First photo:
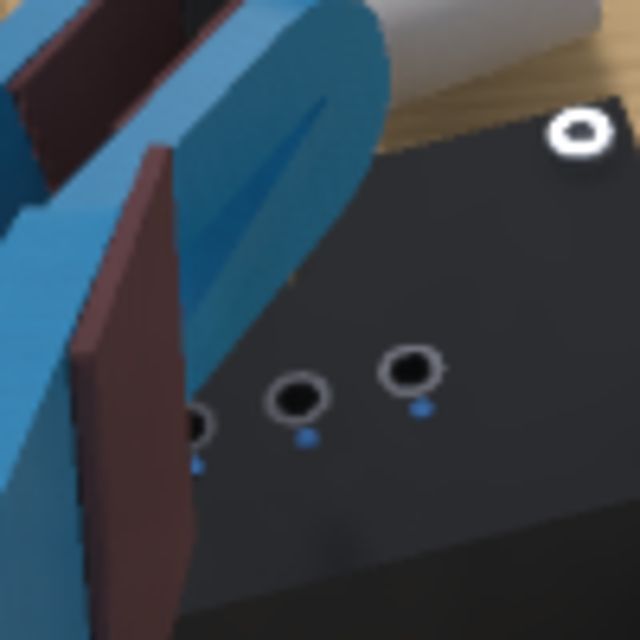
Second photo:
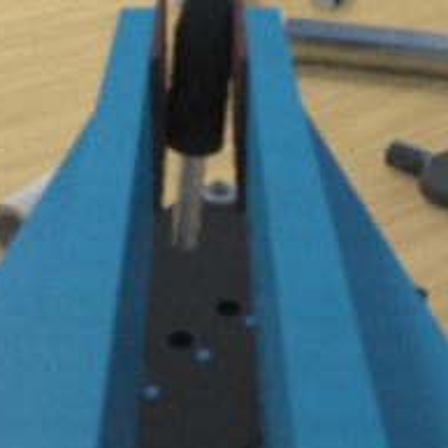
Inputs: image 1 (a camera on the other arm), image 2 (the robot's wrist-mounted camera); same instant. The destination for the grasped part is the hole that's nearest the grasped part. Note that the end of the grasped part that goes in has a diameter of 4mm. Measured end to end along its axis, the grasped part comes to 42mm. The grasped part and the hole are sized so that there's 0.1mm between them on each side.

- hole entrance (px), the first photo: (297, 399)
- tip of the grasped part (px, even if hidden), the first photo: (290, 270)
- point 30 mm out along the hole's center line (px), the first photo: (240, 191)
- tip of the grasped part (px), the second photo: (184, 244)
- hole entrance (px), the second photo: (180, 340)
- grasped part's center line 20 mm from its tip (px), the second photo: (195, 130)
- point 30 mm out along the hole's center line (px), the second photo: (187, 176)
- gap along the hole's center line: 15.8 mm
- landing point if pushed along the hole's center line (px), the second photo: (181, 326)
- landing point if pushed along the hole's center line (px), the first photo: (317, 375)
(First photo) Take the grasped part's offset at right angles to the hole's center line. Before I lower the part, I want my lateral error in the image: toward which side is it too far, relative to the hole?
The right.
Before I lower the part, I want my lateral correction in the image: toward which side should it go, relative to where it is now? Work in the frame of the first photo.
The left.
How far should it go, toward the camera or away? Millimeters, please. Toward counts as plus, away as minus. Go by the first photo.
+2.1 mm
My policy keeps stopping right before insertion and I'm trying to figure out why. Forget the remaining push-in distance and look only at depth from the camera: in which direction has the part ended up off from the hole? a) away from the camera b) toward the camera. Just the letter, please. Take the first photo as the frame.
a
